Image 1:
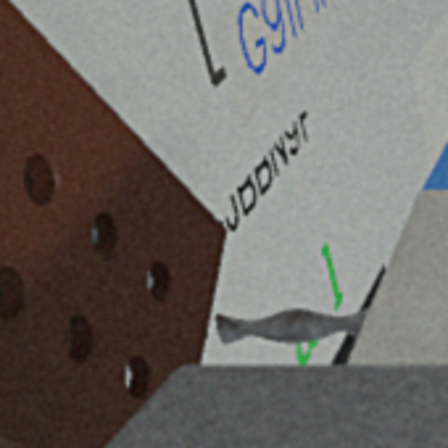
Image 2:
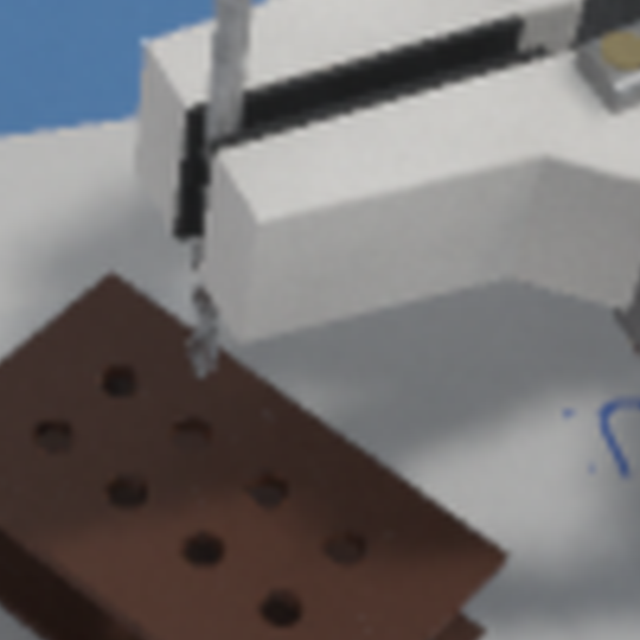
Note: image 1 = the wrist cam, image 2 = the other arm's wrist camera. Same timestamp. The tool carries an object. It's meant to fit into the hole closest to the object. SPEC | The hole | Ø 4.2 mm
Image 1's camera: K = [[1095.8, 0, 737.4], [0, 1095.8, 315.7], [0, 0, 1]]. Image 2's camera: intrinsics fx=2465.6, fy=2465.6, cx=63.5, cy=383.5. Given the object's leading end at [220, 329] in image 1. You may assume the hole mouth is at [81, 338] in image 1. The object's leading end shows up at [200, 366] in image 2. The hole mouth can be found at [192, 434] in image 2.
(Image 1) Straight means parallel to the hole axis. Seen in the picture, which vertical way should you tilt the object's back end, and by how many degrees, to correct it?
Down, 2.4°
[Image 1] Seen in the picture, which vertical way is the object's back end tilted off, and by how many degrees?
Up, 2.4°
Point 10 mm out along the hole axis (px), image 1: [196, 338]
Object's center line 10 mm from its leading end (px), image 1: [336, 324]
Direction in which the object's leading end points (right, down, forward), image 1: [-1.00, 0.04, -0.01]
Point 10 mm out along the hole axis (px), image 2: [200, 373]
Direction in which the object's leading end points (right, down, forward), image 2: [-0.01, 0.60, 0.80]
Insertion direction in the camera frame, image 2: [-0.04, 0.62, 0.78]
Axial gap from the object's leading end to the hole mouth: 12.1 mm
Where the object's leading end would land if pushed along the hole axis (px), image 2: [191, 440]
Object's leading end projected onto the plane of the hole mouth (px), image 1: [80, 329]
